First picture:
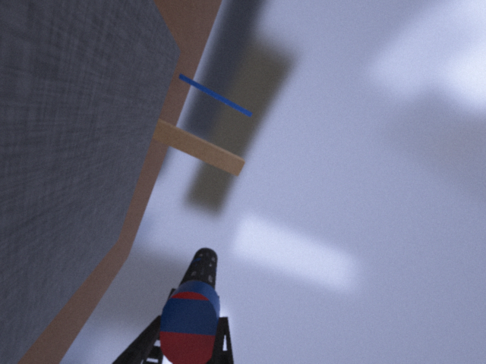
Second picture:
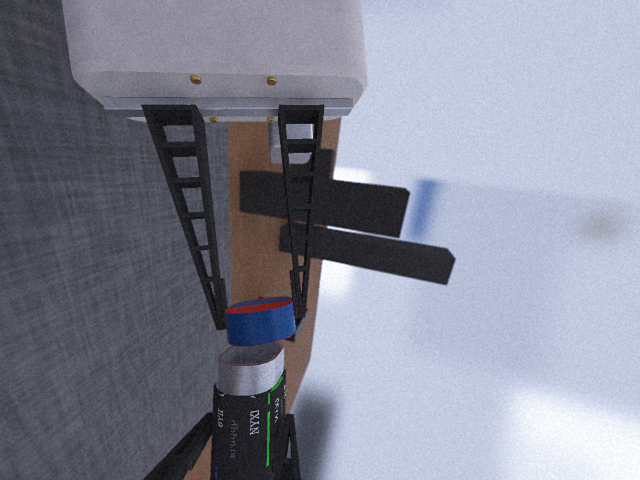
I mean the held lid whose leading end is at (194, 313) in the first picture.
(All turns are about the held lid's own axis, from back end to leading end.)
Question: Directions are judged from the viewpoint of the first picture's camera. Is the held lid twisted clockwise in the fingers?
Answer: yes
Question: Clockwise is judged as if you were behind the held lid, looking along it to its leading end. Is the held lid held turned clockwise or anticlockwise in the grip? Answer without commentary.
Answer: clockwise
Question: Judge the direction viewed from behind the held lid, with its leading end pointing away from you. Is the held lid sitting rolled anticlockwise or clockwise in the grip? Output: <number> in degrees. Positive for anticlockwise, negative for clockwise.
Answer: -3
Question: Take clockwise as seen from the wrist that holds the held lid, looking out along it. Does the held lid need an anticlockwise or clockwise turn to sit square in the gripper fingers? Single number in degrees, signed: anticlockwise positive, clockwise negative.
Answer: +3
